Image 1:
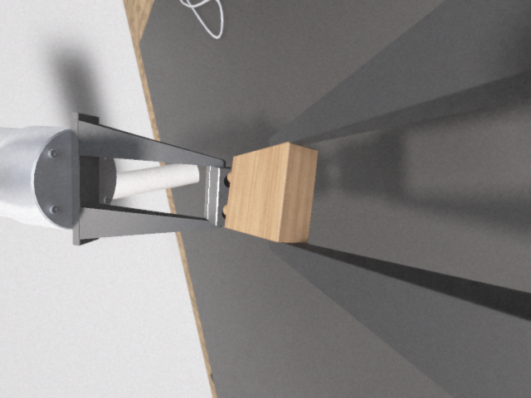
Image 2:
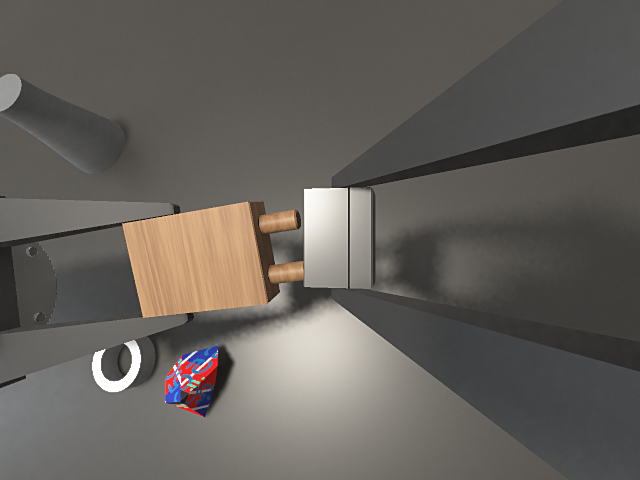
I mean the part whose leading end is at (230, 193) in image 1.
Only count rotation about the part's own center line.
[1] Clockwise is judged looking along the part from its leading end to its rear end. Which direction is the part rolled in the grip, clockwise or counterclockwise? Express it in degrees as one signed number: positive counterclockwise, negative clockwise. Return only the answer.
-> 7
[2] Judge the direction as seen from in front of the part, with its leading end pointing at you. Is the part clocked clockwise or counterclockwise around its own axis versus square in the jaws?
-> counterclockwise
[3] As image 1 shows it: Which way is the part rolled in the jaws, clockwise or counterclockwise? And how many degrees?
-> clockwise, 7°
